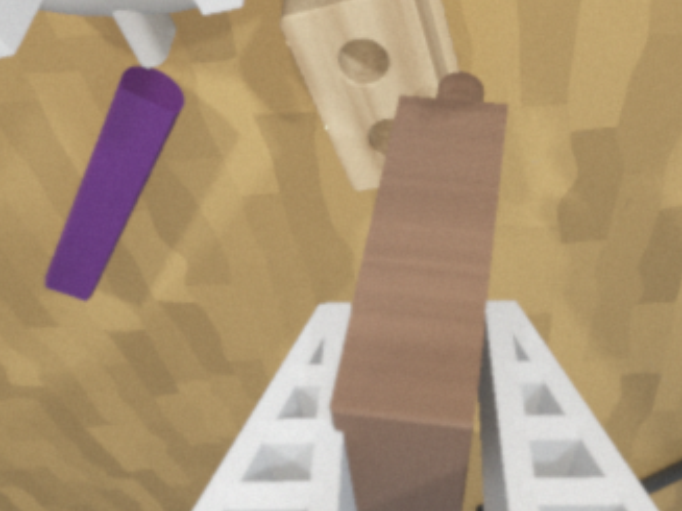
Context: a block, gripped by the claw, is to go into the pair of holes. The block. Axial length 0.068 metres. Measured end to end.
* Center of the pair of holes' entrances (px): (378, 103)
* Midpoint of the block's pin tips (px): (458, 129)
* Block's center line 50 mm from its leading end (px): (421, 369)
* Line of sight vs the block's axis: 41°
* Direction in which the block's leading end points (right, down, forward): [0.14, -0.83, 0.53]
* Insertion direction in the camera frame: [0.02, -0.83, 0.56]
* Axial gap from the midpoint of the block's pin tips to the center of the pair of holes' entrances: 5.9 mm
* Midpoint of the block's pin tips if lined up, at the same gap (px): (376, 125)
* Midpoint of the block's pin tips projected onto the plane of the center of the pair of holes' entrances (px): (458, 107)
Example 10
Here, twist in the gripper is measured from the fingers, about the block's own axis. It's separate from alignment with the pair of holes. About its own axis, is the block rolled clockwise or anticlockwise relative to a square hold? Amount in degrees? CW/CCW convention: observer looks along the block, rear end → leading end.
0°
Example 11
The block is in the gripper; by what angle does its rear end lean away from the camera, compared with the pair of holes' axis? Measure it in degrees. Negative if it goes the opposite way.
1
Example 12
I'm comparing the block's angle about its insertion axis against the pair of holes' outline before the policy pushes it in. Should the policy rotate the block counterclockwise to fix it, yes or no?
Yes.
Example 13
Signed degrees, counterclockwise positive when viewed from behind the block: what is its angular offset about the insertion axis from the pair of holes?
-15
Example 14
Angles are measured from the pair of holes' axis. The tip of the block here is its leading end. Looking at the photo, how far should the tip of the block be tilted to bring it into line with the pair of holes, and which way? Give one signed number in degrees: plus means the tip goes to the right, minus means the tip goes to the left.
-7°
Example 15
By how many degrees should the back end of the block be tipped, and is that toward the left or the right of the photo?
7°, toward the right.
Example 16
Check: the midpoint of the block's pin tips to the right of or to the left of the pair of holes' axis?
Right
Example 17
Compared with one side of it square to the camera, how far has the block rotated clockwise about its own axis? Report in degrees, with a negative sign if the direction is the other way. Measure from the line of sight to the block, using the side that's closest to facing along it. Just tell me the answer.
-4
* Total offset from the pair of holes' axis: 14.4 mm
